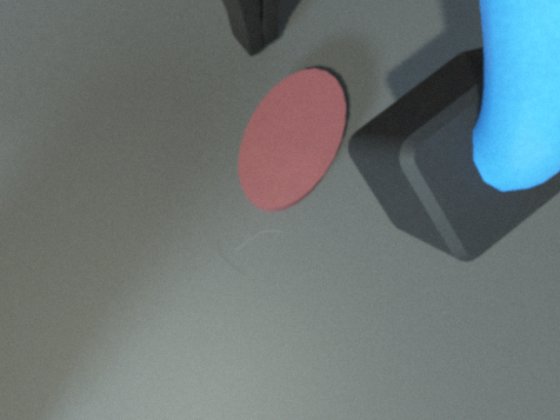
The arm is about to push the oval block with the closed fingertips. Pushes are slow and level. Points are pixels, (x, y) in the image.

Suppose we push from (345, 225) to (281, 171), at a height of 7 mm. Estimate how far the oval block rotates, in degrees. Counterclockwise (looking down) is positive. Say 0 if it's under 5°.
-23
